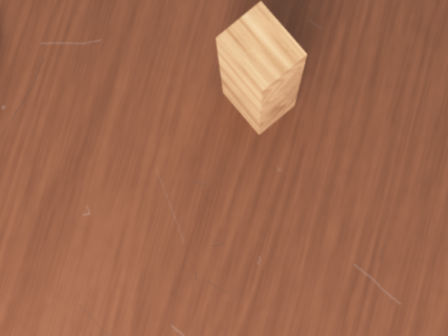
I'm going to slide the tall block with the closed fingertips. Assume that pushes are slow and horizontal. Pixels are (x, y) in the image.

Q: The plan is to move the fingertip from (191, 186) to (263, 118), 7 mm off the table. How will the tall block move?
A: It slides, and turns counterclockwise by about 20° (seen from above).
